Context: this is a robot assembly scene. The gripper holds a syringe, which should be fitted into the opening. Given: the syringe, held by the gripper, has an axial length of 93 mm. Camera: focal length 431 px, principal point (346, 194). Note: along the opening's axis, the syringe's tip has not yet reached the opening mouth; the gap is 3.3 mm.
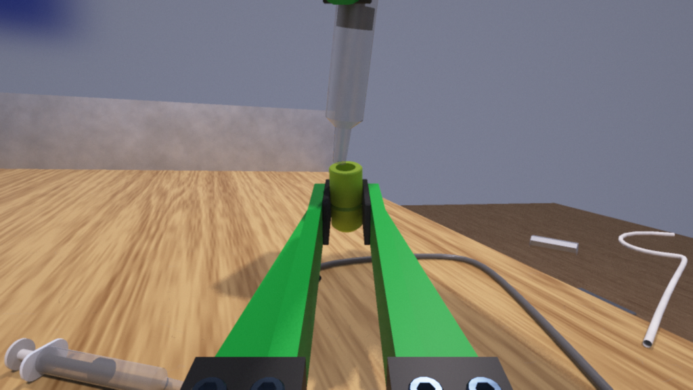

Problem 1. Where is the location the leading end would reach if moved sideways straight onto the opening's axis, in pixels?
(345, 158)

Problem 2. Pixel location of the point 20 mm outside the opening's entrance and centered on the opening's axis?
(344, 110)

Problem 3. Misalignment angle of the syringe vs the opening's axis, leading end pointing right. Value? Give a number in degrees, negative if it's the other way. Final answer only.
-8

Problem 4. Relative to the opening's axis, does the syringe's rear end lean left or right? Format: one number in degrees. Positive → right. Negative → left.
8

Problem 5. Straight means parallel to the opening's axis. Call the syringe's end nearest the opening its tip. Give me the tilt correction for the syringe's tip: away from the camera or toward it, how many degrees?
Away from the camera, 8°

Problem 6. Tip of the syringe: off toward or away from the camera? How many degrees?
Toward, 8°

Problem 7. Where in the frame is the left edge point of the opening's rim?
(335, 167)

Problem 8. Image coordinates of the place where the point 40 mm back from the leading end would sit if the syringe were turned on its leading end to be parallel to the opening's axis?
(335, 36)

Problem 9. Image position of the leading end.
(339, 162)

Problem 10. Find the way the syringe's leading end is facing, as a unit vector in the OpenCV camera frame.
[-0.11, 0.94, 0.32]

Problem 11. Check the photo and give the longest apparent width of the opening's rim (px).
20 px

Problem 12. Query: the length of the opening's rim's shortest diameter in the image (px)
8 px

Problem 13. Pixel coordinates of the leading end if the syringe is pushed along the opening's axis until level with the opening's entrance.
(339, 172)

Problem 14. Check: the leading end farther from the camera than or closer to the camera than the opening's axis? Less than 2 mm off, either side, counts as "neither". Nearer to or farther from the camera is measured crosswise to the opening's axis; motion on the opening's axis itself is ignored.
Closer

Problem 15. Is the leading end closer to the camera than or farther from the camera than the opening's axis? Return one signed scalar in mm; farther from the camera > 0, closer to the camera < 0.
-4.0

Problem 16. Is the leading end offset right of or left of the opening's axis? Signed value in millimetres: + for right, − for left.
-2.1

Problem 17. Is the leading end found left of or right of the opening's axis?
Left

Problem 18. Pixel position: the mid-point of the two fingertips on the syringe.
(359, 1)
